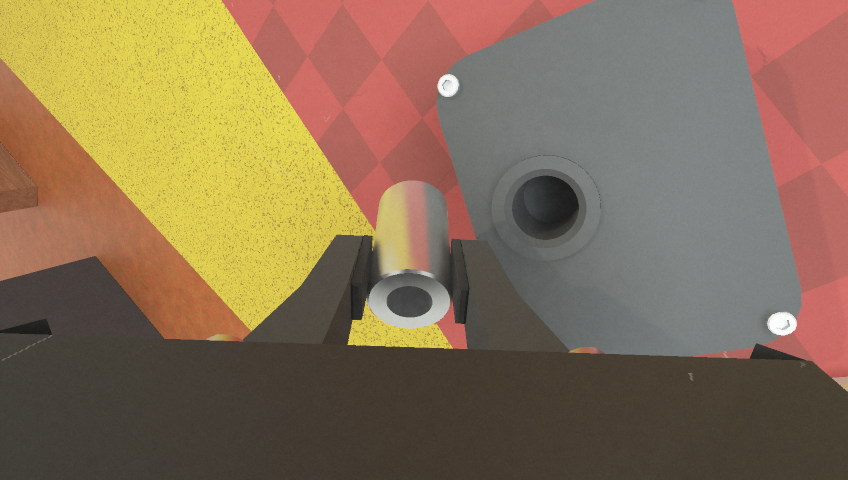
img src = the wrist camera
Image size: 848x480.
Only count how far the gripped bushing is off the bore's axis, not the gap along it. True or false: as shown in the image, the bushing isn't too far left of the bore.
False
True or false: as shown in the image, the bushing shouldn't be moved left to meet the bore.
True
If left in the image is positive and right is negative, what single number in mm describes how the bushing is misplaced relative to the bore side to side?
+29.1 mm
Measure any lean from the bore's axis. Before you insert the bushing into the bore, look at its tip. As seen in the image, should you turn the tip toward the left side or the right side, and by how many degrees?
The right side, 16.6 degrees
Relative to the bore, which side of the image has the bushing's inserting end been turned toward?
Left
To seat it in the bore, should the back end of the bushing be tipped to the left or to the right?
left
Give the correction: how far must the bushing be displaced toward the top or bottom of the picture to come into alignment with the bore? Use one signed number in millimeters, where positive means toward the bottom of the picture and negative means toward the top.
+1.3 mm
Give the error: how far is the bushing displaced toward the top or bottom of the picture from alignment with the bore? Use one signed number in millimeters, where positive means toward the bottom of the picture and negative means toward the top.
-1.3 mm
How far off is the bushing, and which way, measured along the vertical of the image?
1.3 mm toward the top
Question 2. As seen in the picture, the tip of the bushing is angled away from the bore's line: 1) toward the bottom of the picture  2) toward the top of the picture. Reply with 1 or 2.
2
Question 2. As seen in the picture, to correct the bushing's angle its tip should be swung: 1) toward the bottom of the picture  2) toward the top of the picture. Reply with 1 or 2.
1
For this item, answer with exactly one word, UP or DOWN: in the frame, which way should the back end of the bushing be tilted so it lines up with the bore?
UP
